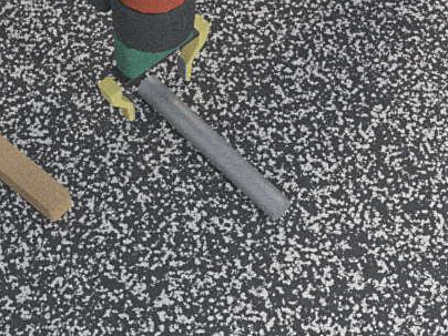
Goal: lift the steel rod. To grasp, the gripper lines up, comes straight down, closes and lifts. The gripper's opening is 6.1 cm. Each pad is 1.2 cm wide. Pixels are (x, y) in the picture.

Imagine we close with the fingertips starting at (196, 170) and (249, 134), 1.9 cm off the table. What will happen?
It slips out of the fingers as they lift.
